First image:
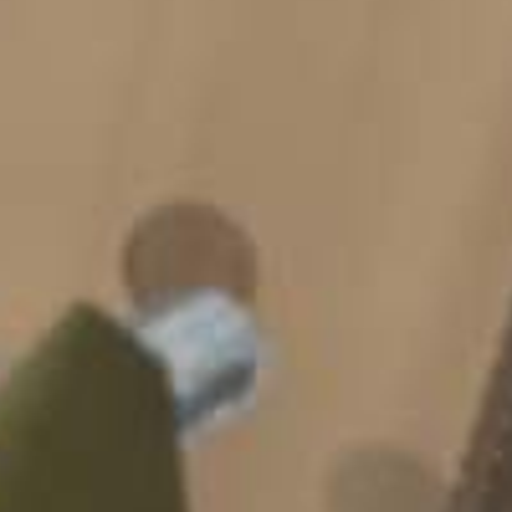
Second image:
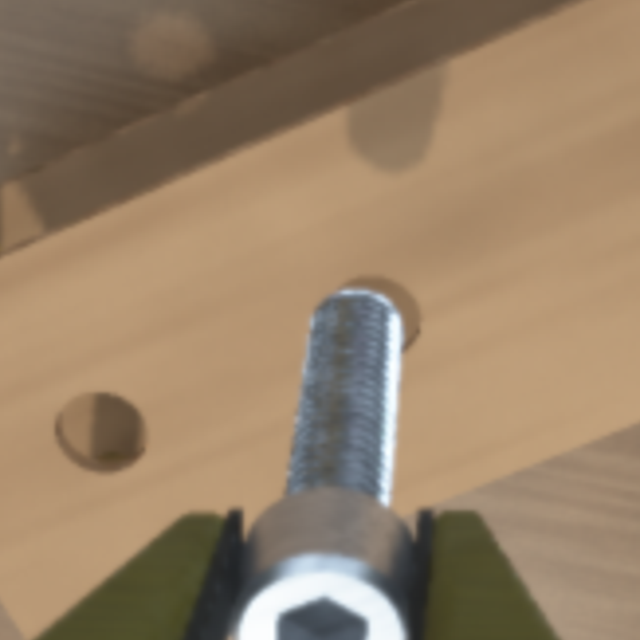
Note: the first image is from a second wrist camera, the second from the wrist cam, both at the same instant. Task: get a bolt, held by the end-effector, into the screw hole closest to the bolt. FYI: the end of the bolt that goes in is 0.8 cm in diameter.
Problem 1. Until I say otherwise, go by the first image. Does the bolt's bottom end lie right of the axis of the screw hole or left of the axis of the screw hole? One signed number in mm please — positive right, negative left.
3.6
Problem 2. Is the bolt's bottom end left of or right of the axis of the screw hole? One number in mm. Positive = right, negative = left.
3.6
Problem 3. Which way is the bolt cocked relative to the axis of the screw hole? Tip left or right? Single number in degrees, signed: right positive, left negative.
4.9
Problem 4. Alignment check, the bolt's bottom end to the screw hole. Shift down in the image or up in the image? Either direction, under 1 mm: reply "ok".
Up
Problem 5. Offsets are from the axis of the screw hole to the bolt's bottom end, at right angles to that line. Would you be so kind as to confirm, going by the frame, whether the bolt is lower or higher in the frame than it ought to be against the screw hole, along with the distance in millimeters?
Lower, 3.2 mm
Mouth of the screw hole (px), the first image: (190, 270)
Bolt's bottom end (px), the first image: (205, 353)
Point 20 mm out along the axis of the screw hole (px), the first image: (80, 334)
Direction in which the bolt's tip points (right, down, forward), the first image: [0.21, -0.26, 0.94]
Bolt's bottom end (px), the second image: (356, 325)
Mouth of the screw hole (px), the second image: (373, 318)
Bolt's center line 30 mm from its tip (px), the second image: (328, 576)
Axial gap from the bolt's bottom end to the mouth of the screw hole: 9.2 mm
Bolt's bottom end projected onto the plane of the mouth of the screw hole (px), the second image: (369, 271)
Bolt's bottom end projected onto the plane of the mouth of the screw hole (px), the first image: (248, 323)
